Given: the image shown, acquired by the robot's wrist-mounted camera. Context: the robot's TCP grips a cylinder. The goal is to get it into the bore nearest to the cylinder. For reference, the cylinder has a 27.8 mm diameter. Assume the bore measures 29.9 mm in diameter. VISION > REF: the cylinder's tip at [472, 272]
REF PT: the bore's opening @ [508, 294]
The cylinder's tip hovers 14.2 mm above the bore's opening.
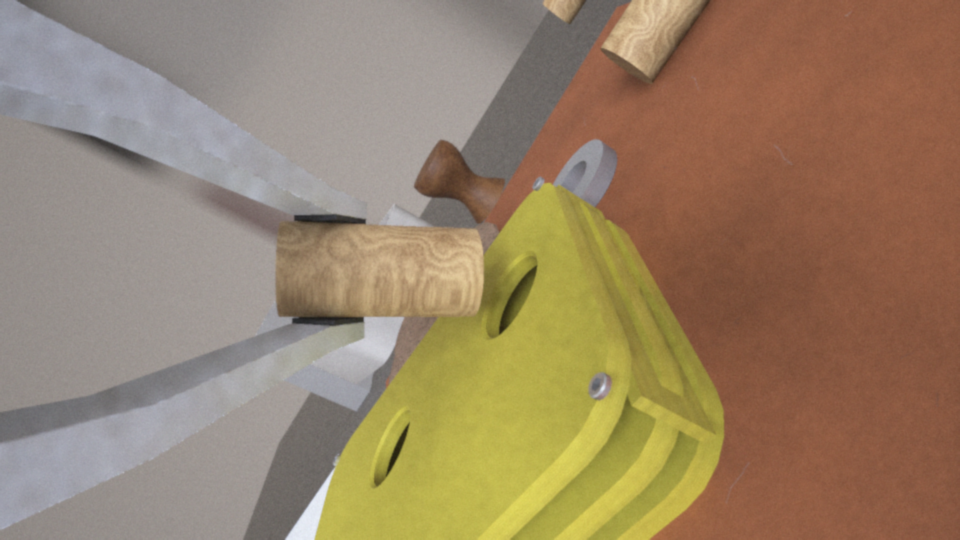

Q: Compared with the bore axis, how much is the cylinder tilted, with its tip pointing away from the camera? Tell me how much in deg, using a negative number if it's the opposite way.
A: -1
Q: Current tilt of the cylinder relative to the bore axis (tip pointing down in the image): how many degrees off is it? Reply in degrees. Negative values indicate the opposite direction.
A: -27
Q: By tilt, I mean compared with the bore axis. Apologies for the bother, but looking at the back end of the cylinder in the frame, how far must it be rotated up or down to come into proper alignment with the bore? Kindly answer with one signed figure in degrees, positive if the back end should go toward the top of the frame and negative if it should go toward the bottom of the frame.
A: +27°
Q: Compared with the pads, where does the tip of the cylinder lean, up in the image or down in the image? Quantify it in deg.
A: 0°
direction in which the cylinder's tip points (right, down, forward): [0.97, 0.02, 0.26]
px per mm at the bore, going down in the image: 3.1
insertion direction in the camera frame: [0.84, 0.46, 0.29]
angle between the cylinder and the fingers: 55°
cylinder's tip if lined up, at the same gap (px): [471, 274]
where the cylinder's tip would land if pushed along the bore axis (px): [509, 292]
